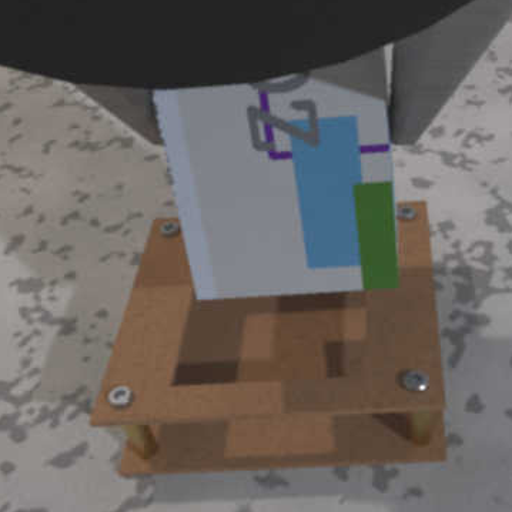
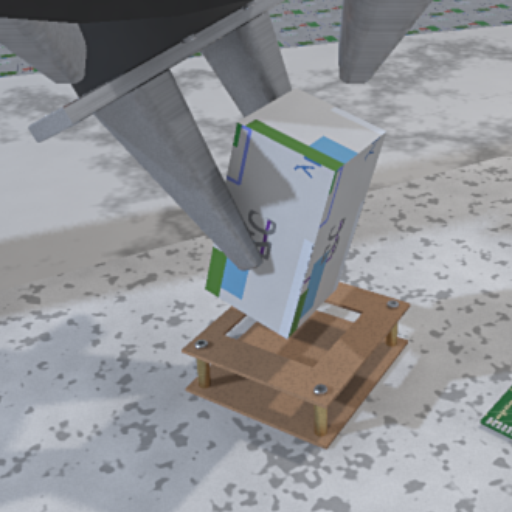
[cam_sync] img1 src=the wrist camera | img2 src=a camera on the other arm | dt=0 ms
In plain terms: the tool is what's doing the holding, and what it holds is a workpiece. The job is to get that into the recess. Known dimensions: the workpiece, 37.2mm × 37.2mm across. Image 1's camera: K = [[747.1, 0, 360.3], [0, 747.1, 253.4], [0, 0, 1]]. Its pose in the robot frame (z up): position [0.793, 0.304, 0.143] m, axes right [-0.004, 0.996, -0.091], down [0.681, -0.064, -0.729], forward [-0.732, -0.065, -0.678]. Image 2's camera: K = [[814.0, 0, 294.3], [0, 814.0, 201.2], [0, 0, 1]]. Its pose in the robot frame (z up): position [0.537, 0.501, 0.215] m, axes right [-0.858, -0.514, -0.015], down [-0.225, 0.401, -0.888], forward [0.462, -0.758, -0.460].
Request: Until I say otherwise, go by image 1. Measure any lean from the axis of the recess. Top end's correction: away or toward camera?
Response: toward
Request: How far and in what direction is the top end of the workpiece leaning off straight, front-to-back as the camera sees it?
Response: 15° away from the camera
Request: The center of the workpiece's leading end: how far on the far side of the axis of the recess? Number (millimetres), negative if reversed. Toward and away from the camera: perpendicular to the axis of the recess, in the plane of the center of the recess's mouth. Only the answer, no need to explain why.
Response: -5
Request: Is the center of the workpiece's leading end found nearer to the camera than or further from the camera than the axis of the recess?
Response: Nearer
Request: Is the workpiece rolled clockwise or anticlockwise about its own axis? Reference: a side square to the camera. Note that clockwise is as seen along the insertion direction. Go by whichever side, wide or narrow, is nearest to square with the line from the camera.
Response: Clockwise
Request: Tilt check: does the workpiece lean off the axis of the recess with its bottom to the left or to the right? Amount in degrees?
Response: Left, 3°
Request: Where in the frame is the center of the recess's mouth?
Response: (275, 308)
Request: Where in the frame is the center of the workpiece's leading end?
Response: (306, 246)
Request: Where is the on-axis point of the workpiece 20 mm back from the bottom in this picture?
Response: (294, 154)
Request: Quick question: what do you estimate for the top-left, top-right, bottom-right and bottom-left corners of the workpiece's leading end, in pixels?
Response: (233, 214), (396, 203), (399, 287), (197, 300)
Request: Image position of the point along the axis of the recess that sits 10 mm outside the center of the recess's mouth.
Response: (267, 276)
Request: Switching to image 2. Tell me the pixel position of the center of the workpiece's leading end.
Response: (272, 289)
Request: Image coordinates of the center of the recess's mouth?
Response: (294, 322)
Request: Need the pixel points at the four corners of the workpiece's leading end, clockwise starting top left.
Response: (204, 289), (259, 245), (336, 289), (287, 339)
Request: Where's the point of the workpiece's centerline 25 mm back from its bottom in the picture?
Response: (285, 238)
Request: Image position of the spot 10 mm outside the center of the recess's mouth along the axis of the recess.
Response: (293, 302)
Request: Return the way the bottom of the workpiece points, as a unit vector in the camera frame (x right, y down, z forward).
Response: [-0.21, 0.80, 0.56]
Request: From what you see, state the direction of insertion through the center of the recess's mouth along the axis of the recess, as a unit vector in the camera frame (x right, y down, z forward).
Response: [0.01, 0.89, 0.46]
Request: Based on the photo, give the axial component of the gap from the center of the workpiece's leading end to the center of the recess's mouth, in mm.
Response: 21 mm
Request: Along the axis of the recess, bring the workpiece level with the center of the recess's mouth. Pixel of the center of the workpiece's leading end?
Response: (273, 333)
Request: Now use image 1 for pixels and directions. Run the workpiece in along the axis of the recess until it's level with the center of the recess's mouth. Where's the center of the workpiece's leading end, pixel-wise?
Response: (319, 315)
